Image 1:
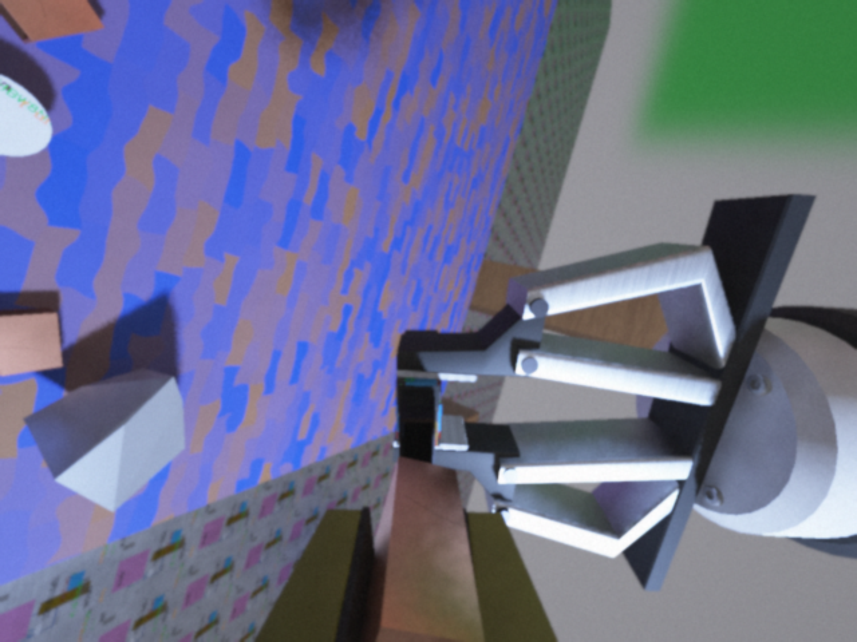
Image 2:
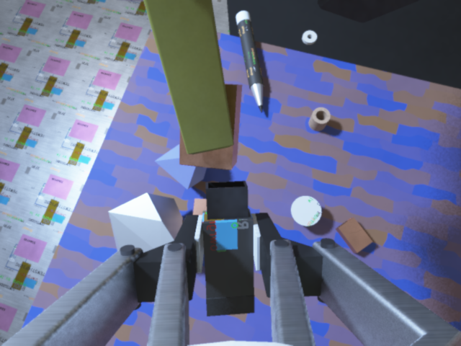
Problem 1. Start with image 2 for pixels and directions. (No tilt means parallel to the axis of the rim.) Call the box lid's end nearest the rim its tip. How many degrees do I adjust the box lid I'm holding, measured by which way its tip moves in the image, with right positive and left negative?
5°

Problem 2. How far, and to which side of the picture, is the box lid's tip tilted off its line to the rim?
5° to the left

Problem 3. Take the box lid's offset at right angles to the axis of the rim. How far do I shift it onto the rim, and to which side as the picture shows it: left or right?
6.3 mm to the right

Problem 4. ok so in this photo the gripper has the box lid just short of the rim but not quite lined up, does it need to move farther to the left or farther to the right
farther to the right
